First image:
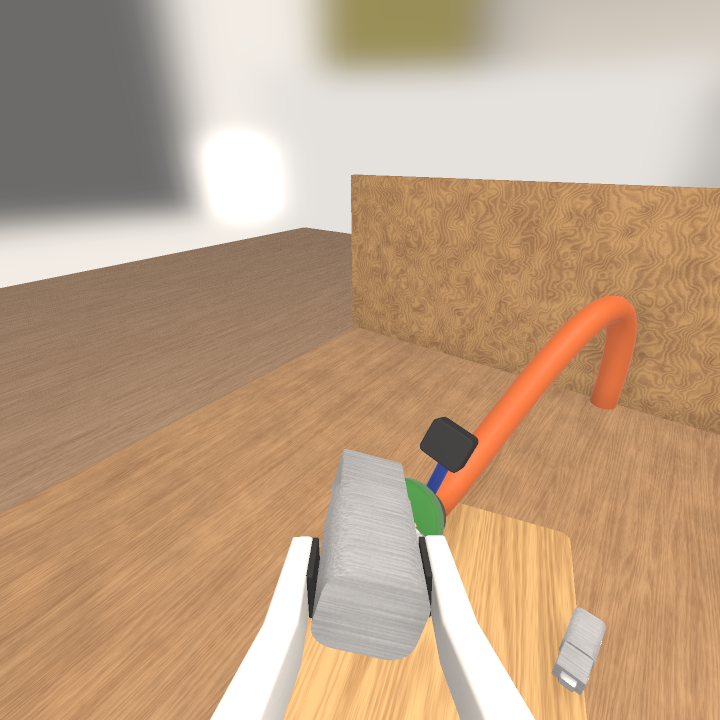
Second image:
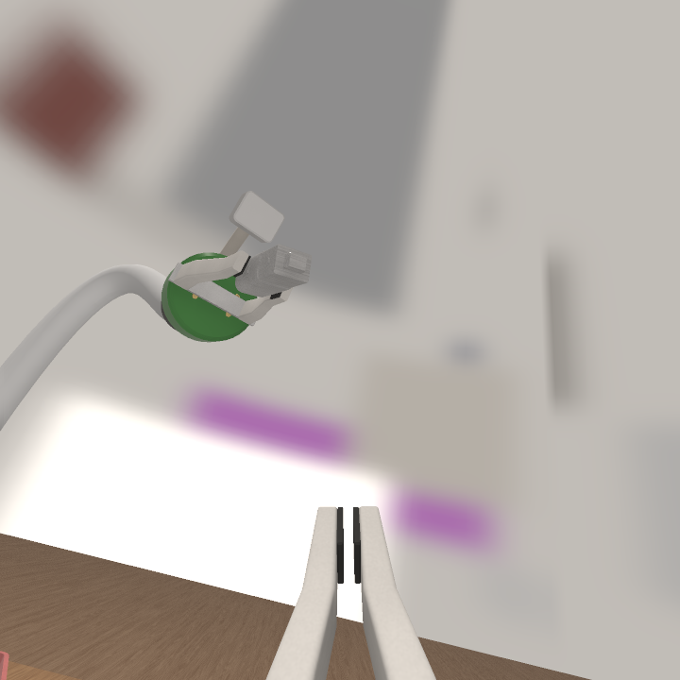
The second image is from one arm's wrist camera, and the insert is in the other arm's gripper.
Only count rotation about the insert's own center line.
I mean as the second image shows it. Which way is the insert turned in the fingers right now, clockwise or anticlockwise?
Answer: anticlockwise
